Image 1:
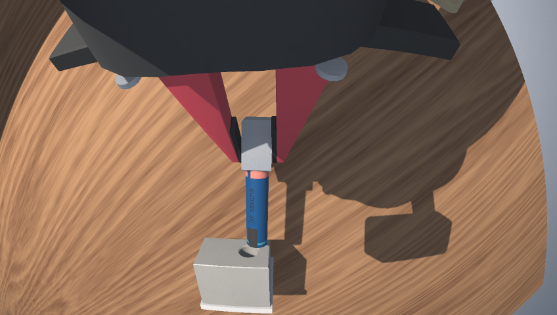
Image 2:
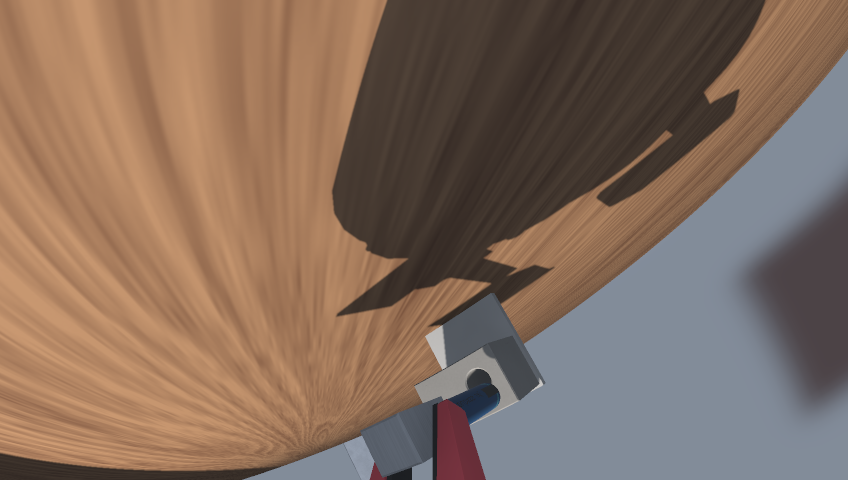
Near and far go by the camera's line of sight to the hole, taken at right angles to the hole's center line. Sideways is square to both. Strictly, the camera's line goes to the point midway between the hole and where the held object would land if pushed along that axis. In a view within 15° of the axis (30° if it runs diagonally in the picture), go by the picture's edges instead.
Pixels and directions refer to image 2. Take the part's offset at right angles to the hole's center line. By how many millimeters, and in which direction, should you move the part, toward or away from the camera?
5.1 mm away from the camera
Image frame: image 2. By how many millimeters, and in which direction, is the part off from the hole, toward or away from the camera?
5.1 mm toward the camera
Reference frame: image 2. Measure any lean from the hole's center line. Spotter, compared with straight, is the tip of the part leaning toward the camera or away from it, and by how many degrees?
Away from the camera, 2°
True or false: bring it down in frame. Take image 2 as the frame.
False
